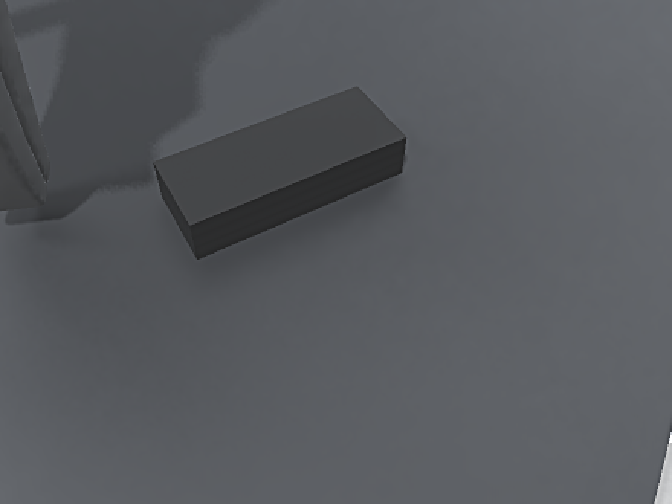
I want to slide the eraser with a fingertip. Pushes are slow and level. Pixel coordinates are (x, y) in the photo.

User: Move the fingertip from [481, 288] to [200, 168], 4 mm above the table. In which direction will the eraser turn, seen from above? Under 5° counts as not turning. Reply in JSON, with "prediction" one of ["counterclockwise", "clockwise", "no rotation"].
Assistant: {"prediction": "clockwise"}
